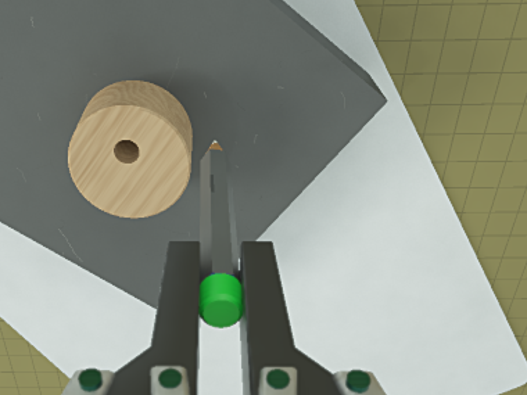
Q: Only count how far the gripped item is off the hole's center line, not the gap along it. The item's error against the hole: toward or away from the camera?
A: Toward
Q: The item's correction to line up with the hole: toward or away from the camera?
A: Away
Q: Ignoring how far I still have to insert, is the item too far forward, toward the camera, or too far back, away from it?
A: It's too far forward.
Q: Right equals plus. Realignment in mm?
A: -33.5 mm
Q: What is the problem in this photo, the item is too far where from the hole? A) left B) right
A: B
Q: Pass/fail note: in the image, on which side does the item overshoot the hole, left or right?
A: Right
